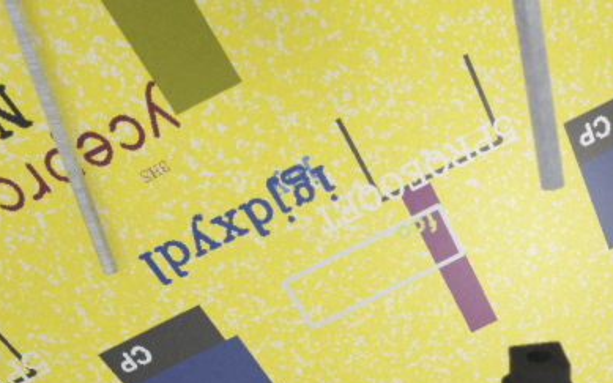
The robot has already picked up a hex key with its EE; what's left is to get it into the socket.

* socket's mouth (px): (539, 356)
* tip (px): (553, 187)
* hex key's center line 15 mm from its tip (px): (538, 85)
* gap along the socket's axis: 28.8 mm
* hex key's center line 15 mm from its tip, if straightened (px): (552, 83)
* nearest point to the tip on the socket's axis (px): (536, 190)
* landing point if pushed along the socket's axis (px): (554, 351)

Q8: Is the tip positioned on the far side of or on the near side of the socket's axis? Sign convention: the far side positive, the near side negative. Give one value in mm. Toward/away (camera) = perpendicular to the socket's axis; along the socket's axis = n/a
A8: 1.6

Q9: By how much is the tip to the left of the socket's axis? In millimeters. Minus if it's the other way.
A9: -2.6

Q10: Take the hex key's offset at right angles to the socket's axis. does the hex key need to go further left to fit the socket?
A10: yes

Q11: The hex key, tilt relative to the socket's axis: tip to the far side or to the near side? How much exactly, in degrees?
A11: 1° to the far side

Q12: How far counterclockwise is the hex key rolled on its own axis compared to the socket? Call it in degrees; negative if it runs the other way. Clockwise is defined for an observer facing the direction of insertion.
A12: -14

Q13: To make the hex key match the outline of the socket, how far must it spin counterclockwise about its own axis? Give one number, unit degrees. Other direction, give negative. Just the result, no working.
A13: 14

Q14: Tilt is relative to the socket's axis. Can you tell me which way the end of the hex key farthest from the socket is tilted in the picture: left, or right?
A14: Left

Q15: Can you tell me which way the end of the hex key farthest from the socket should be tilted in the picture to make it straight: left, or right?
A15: Right
